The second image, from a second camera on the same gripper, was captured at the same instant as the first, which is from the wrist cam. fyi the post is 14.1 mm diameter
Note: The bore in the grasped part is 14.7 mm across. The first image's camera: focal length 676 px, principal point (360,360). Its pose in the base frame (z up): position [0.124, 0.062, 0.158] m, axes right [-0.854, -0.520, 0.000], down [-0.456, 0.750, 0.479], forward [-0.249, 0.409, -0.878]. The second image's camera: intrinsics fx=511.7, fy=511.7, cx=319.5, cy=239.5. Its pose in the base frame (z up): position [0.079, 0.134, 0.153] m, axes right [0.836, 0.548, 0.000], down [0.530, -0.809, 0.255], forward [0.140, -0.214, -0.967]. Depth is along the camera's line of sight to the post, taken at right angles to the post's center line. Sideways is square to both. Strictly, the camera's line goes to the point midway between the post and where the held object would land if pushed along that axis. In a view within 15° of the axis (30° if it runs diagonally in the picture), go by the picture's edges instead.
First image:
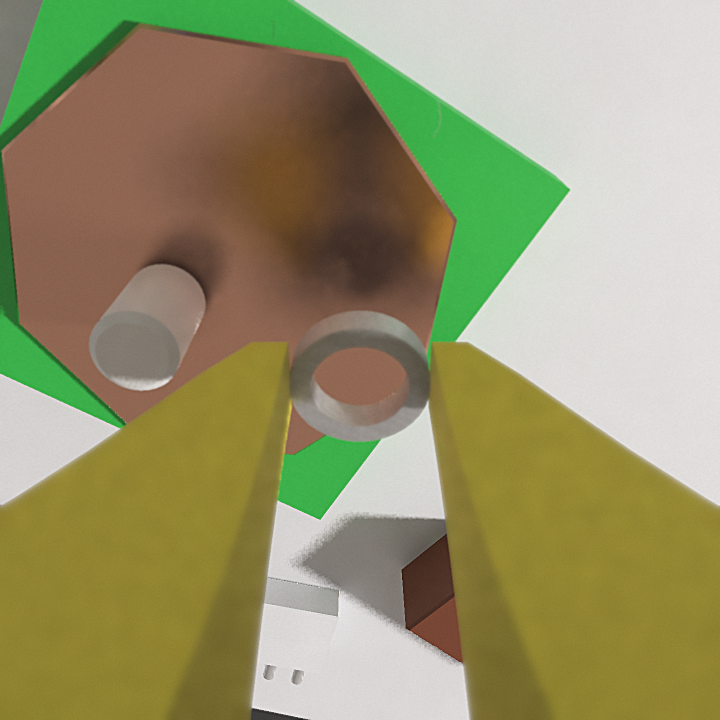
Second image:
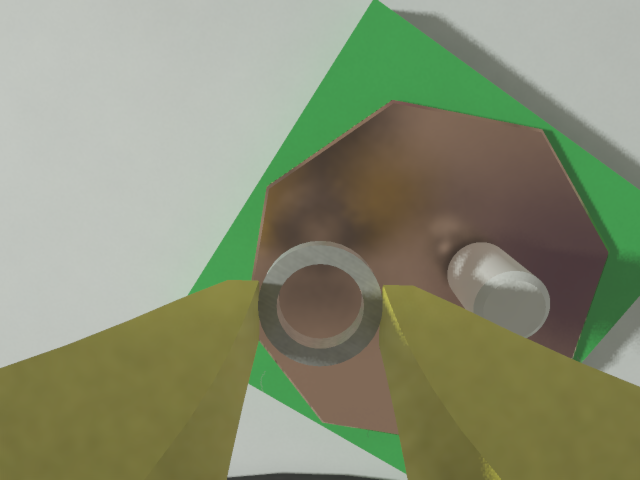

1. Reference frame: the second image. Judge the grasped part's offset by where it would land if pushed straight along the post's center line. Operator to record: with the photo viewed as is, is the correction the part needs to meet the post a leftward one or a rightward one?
Rightward

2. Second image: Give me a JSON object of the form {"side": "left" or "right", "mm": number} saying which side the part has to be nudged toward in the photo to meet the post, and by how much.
{"side": "right", "mm": 30}

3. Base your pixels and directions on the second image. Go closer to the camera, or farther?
Farther.

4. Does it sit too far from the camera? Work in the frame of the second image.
No.

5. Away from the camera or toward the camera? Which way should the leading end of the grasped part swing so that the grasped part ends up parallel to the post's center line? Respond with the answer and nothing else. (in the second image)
Toward

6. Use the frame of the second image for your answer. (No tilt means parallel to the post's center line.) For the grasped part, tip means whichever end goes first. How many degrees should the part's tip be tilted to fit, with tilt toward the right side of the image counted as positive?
3°

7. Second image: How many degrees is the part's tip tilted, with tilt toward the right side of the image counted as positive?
-3°
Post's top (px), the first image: (132,356)
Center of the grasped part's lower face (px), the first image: (359,368)
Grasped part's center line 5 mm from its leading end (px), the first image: (360,387)
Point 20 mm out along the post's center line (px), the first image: (86,429)
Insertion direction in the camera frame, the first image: [0.00, -0.48, 0.88]
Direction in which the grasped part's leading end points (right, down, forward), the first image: [0.00, -0.57, 0.82]
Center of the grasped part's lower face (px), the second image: (320,298)
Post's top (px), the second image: (514,310)
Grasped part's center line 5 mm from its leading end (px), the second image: (320,306)
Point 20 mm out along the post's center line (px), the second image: (565,364)
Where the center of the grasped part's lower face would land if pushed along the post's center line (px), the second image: (320,296)
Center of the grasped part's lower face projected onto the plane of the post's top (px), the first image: (359,364)

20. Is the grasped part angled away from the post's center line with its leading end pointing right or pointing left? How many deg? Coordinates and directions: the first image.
2° left
